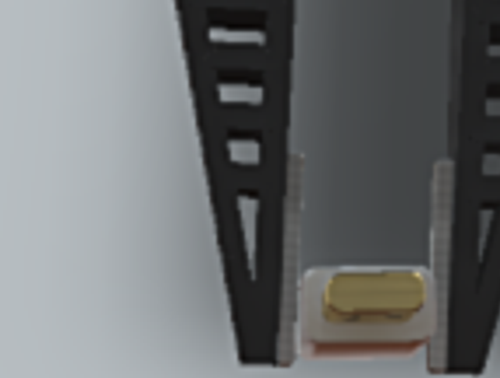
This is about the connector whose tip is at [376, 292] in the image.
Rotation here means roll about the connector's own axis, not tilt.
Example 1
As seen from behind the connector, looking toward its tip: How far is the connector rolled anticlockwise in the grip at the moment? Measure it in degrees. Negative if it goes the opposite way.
-4

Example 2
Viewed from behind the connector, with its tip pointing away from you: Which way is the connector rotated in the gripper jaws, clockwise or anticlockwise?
Clockwise
